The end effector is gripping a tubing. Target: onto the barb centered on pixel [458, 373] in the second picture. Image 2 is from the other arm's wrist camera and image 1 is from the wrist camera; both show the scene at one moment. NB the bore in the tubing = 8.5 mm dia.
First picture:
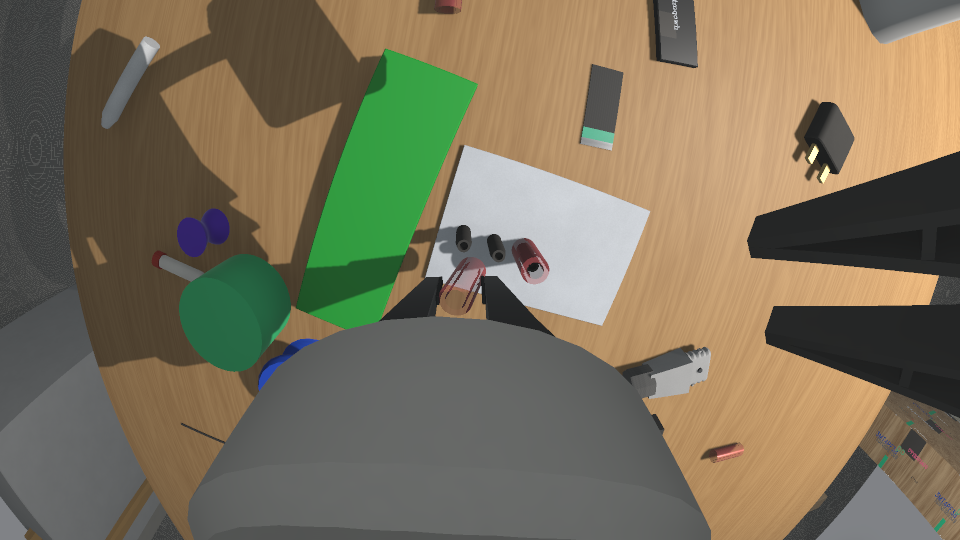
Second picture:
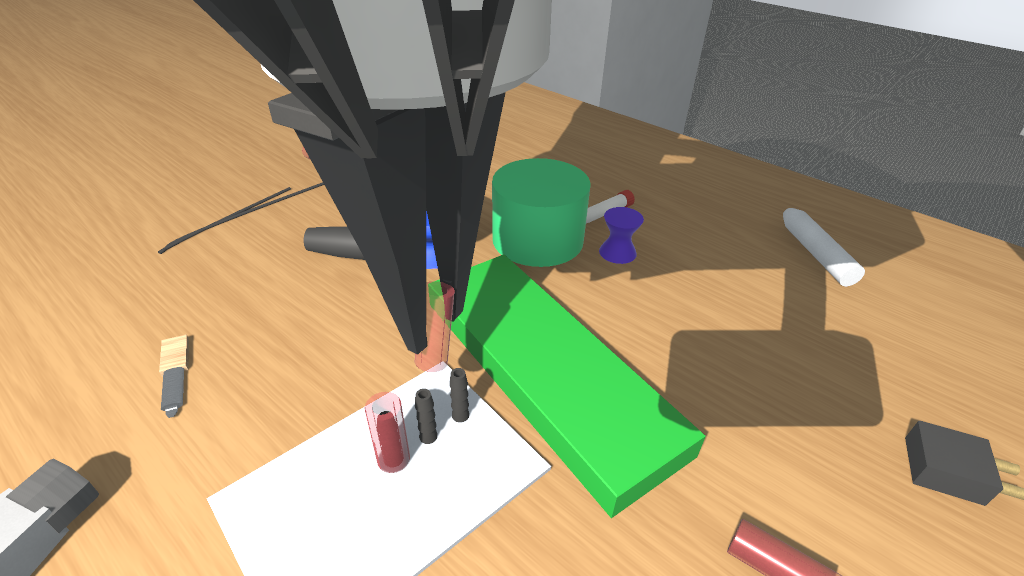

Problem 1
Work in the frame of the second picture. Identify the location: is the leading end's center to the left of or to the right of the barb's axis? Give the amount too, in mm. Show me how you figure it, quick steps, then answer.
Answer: Leading end at (431, 362), barb at (458, 373)
Gap along the axis ≈ 3.7 mm
Pushed straight on, it lands at (431, 368)
Its miss has a component of 25.7 px to the left
Scale that way ≈ 2.36 px/mm
Offset = 25.7 / 2.36 = 10.9 mm
So: left, 10.9 mm
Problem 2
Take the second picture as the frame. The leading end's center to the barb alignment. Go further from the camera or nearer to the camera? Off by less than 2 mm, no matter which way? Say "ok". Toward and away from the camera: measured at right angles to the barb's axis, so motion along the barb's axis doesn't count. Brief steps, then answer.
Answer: The second picture: leading end at (431, 362), barb at (458, 373)
The first picture: leading end at (471, 270), barb at (463, 246)
Let g be the gap along the axis, d the offset away from the second picture's camera, and s the offset to the right in the second picture
s ≈ -10.9 mm
In the second picture it looks 5.5 mm out along the axis: 0.66 g + 0.75 d + 0.03 s = 5.5
In the first picture it looks 3.5 mm across the axis (right is positive): -0.77 d - 0.64 s = 3.5
Solving: g = 3.7 mm, d = 4.5 mm
So: nearer
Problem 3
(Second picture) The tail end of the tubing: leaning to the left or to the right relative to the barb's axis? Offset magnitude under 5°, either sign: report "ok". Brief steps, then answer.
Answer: Leading end at (431, 362)
30 mm back along its center line: (435, 302)
If it were straight, that would be at (425, 309)
The difference has a component of 10.7 px to the right
At about 2.56 px/mm, that's 10.7 / 2.56 = 4.2 mm
Its tail end leans asin(4.2 / 30) = 8° that way, so its leading end points to the left
So: right
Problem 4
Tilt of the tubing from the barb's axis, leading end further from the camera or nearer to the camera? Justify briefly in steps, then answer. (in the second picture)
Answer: If it were straight, the tubing would be seen about 43° from end-on
It's seen about 52° from end-on
Its tail end leans 52 - 43 = 9° further from the camera, so its leading end points nearer to the camera
So: nearer
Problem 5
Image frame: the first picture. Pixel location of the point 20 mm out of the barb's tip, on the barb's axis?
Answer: (464, 258)
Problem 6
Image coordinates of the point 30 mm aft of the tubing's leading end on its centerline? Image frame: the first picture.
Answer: (458, 294)
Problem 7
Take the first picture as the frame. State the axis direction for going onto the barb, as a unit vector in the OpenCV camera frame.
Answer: [-0.05, -0.33, 0.94]
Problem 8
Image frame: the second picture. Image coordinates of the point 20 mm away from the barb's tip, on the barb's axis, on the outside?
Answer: (455, 340)
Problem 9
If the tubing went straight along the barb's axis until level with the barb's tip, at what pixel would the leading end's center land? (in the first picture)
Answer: (471, 267)
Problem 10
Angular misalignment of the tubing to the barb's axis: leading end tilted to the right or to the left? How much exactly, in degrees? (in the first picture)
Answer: right, 12°
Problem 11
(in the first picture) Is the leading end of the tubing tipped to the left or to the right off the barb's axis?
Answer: right
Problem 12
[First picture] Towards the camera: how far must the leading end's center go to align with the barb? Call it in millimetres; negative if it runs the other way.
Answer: 11.3
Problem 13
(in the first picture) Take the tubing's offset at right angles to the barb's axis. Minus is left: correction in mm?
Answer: -3.1 mm
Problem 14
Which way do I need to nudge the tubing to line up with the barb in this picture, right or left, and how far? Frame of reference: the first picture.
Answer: Left, 3.1 mm
